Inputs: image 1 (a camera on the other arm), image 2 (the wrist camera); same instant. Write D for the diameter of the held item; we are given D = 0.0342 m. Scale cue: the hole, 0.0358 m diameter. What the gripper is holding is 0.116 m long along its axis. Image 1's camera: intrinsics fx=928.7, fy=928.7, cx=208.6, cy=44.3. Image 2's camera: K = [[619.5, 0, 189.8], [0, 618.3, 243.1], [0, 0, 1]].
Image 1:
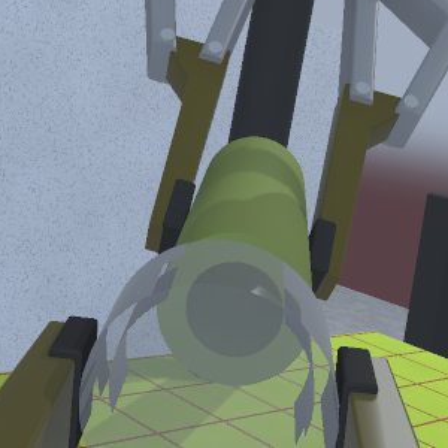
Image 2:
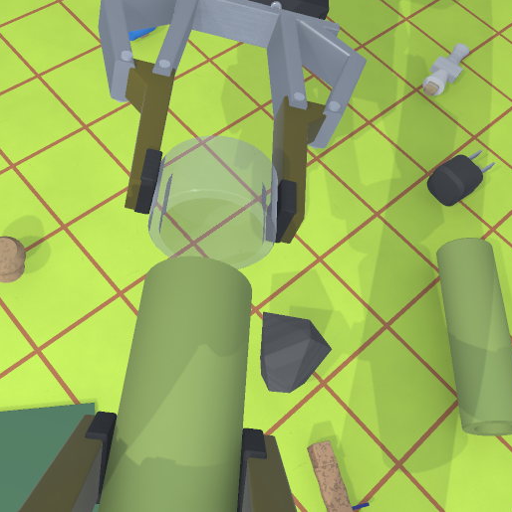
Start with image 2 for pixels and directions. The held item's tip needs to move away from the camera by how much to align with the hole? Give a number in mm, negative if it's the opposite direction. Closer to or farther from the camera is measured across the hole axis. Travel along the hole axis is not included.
-0.2
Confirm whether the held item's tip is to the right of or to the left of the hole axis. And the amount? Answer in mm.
left, 2.2 mm
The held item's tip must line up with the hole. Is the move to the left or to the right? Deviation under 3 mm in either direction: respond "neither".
neither
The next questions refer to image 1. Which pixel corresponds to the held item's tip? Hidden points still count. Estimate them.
(234, 309)
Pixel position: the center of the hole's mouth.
(217, 349)
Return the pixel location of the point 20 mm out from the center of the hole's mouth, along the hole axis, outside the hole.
(224, 310)
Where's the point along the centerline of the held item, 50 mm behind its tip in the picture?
(245, 242)
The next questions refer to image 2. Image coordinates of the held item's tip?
(198, 289)
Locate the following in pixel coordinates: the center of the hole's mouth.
(211, 234)
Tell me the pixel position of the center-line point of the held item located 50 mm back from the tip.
(177, 443)
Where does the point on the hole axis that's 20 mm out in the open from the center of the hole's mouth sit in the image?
(205, 282)
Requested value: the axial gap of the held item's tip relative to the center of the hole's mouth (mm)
22.8 mm
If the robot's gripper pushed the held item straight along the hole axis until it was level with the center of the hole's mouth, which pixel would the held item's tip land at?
(204, 233)
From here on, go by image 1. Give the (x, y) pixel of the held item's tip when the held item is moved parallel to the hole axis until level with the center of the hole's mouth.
(228, 353)
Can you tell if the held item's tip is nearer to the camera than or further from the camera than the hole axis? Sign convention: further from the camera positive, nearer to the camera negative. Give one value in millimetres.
0.4
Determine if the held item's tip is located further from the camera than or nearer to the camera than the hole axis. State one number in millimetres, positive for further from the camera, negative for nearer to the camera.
0.4
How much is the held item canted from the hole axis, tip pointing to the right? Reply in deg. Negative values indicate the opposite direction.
-1
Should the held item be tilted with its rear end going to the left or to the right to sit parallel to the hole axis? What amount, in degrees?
left, 1 degree
